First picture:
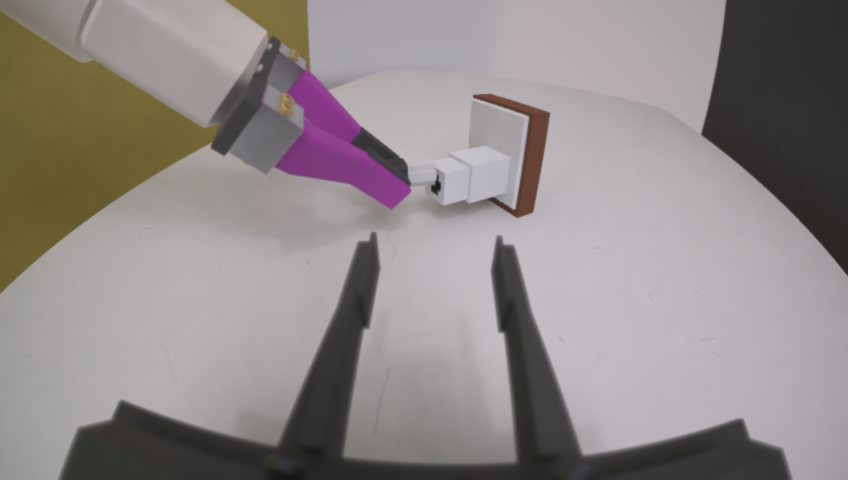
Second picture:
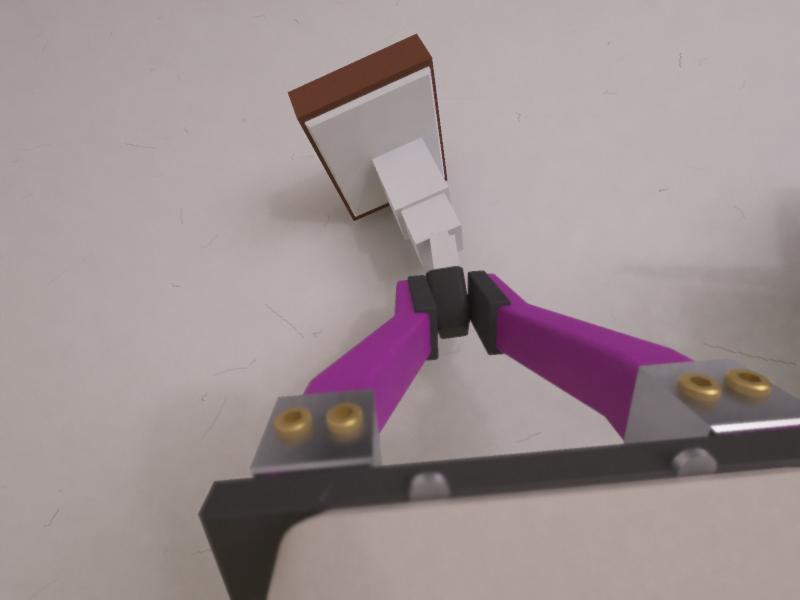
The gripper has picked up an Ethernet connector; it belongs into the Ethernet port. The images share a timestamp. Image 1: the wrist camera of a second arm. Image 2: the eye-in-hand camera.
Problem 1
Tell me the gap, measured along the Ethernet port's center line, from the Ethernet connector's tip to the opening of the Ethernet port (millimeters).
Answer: 1 mm
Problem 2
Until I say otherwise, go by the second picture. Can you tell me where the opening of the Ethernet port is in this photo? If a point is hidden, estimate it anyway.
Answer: [440, 247]
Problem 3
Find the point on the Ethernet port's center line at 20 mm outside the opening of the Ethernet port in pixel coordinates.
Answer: [462, 290]
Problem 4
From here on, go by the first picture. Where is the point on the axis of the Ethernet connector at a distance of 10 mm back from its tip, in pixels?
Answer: [414, 173]
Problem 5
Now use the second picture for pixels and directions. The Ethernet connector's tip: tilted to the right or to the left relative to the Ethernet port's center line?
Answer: Right
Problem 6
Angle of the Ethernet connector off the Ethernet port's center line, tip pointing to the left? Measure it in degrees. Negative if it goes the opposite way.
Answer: -16
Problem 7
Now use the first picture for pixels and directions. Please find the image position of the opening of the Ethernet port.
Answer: [434, 183]
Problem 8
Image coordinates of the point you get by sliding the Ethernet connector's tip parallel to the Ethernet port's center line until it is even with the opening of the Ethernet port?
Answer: [435, 171]
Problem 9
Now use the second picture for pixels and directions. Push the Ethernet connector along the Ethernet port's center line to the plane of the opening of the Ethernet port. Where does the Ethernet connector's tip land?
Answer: [439, 237]
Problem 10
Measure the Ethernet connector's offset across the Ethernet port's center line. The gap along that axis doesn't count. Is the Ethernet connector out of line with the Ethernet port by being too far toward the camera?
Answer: Yes
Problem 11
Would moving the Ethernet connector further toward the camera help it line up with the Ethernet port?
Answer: No
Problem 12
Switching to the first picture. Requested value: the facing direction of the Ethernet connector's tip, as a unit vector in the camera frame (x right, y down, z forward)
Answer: [0.96, -0.16, 0.25]
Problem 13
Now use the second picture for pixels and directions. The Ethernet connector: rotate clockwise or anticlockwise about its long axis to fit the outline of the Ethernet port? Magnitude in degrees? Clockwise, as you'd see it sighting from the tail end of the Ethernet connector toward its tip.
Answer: 0°
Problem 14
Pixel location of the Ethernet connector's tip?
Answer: [440, 240]
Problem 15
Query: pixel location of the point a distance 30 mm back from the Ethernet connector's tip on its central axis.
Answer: [451, 316]
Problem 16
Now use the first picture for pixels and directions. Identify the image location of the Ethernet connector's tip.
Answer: [433, 171]
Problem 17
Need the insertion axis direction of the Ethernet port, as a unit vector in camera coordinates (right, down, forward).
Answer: [0.84, -0.29, 0.46]
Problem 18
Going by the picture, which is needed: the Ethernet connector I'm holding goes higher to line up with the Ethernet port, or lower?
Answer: lower
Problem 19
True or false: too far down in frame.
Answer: False
